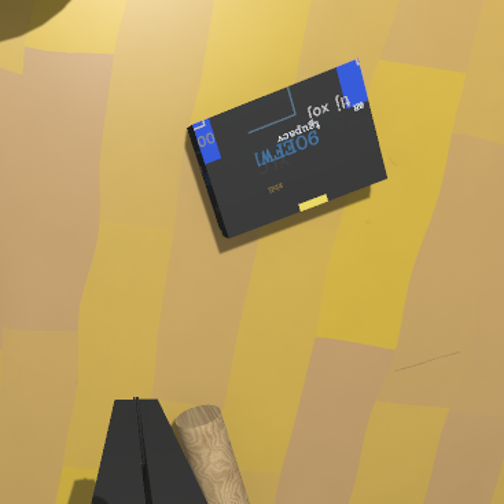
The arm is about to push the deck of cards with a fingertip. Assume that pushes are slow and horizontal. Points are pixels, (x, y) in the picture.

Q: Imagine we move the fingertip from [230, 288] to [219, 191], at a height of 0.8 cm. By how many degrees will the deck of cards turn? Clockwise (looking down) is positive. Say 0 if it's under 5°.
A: 24
